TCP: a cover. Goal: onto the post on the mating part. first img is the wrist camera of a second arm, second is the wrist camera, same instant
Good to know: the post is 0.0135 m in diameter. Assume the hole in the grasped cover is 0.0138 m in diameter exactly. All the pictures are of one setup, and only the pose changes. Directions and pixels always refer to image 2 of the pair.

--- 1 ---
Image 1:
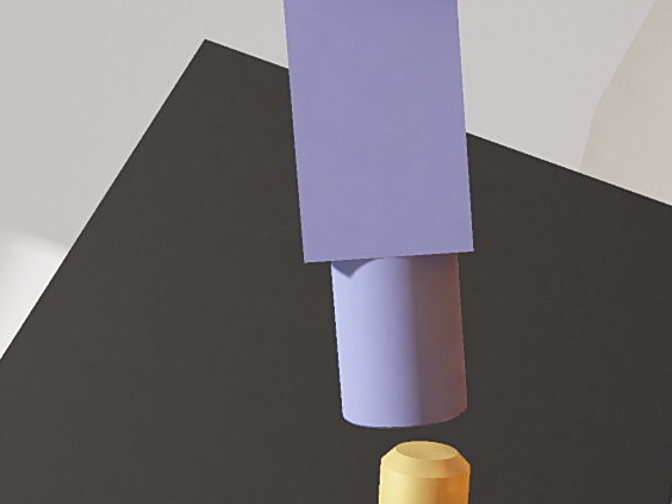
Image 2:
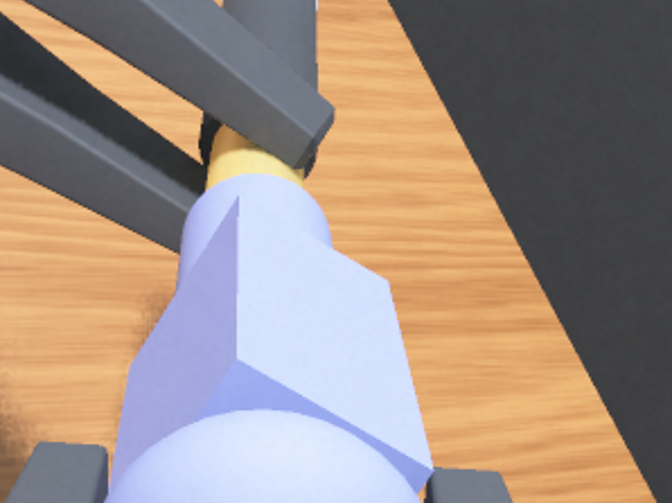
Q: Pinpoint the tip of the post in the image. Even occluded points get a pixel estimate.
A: (249, 245)

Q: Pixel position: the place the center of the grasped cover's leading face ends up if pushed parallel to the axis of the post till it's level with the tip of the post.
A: (257, 221)

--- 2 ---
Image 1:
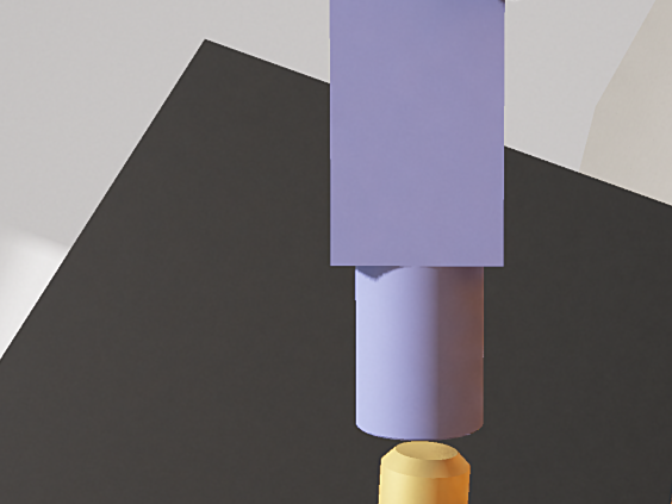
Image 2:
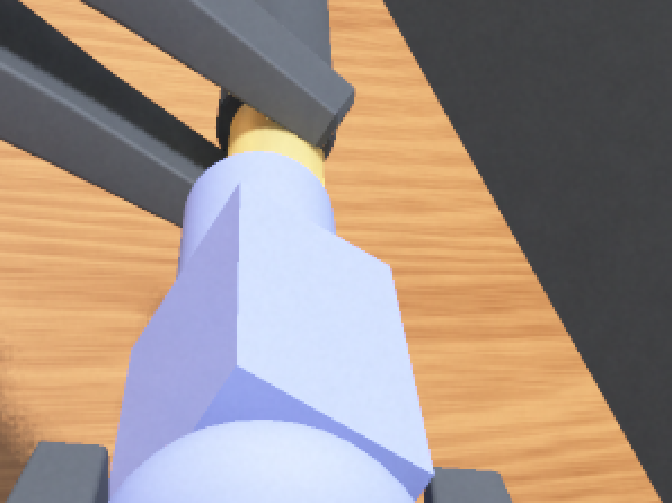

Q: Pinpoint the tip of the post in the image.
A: (273, 222)

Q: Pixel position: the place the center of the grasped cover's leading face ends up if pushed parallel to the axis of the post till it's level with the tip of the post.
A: (259, 204)

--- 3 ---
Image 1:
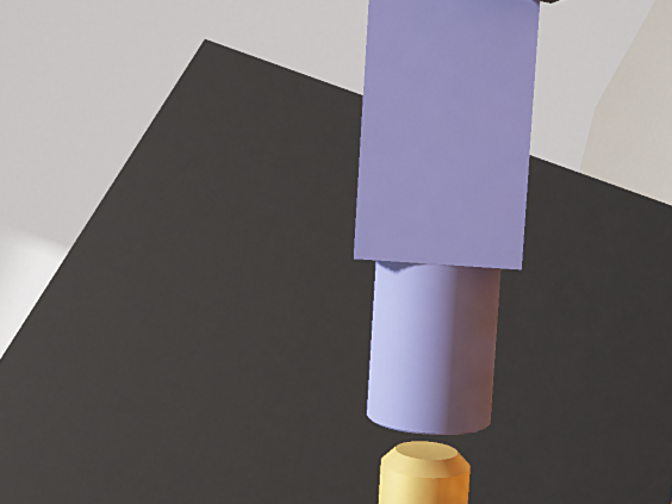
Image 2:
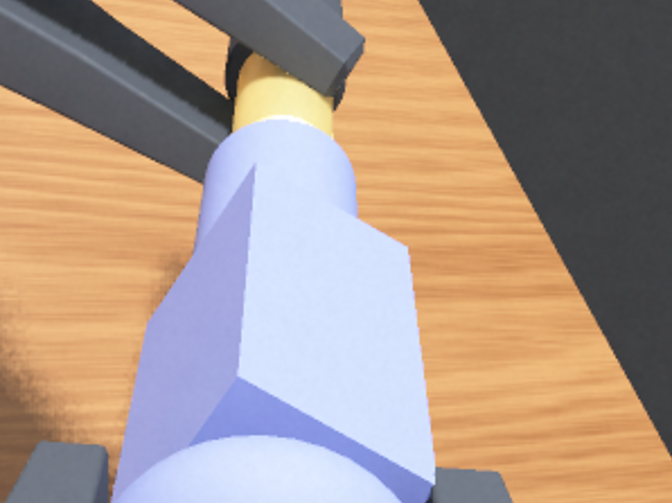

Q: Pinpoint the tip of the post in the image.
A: (280, 170)

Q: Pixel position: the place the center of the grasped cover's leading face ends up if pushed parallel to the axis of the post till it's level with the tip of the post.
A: (280, 170)

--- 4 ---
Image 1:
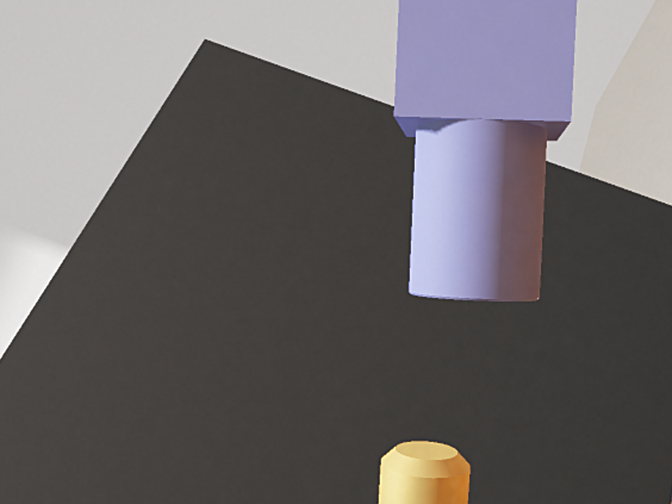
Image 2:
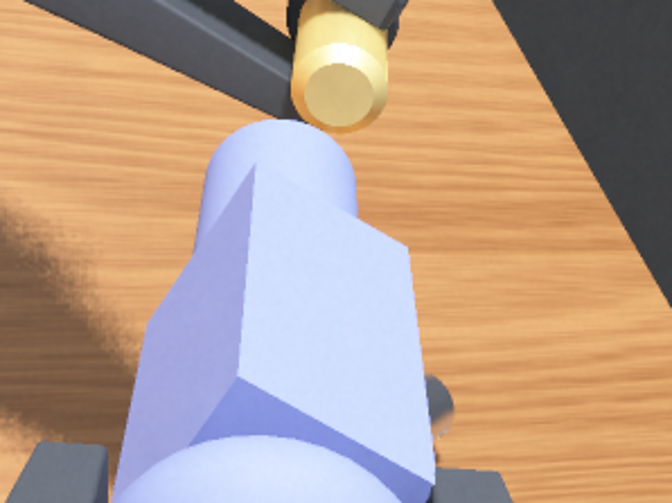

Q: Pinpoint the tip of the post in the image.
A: (338, 94)

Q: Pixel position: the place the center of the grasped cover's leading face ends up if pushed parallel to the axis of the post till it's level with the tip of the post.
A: (289, 109)

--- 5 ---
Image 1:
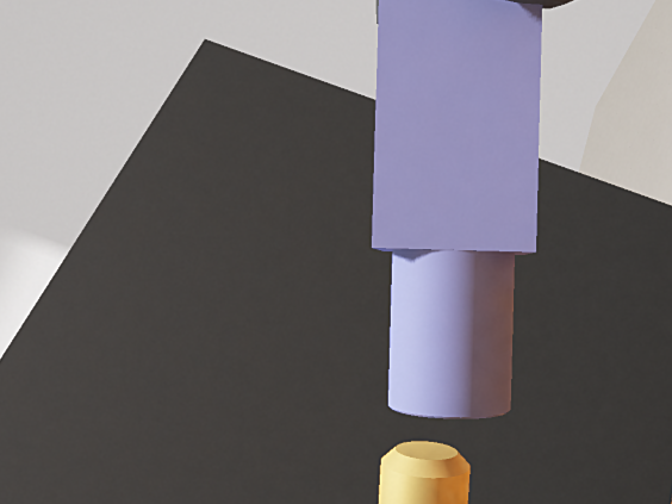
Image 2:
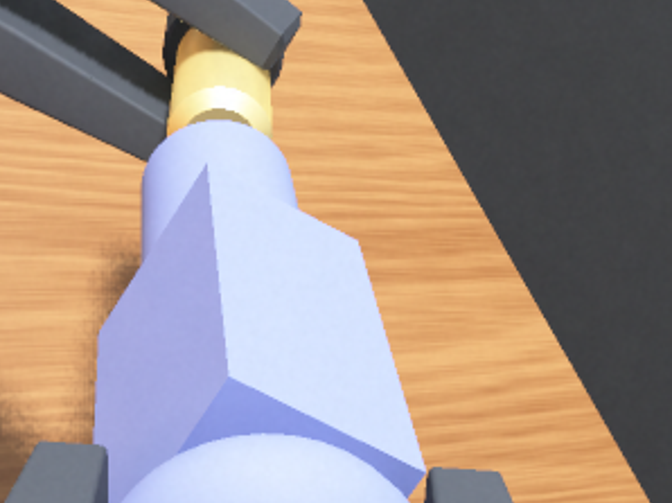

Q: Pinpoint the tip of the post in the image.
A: (219, 142)

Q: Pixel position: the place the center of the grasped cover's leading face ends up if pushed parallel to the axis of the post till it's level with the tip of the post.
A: (217, 166)

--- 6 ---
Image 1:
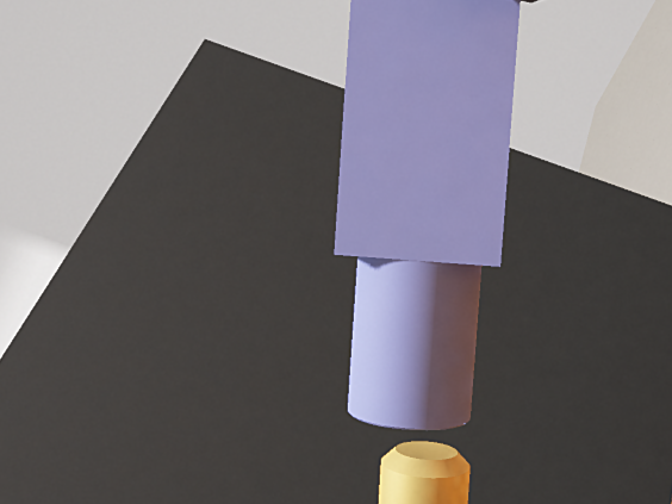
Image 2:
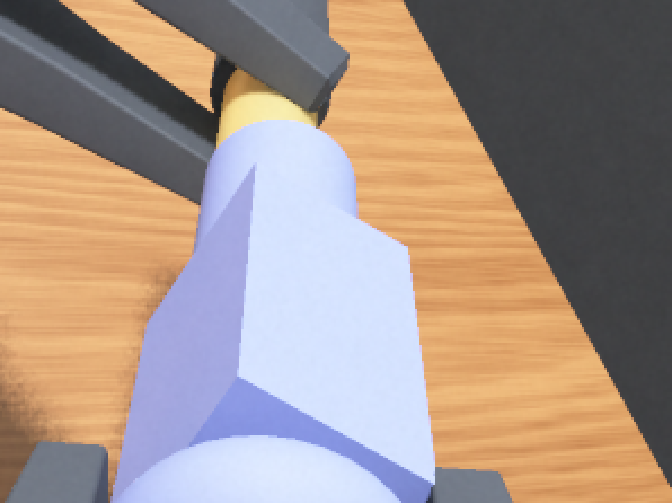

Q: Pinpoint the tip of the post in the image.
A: (264, 186)

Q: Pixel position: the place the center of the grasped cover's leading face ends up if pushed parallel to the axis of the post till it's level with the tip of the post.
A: (280, 170)
